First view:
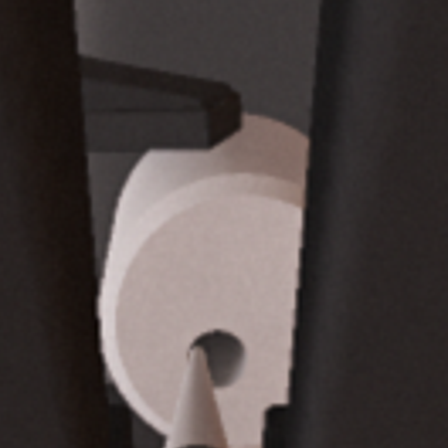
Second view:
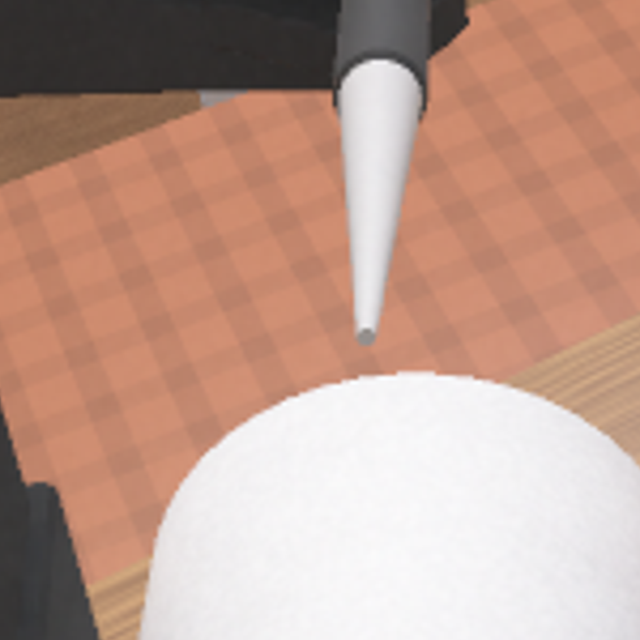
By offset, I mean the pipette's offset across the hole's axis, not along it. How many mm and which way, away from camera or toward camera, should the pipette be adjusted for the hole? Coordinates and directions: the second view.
2.2 mm away from the camera.

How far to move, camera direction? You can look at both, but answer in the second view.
2.2 mm away from the camera.

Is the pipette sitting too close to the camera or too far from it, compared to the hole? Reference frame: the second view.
Too close

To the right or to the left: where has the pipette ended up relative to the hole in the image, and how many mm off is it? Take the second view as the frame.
To the left, 9.5 mm
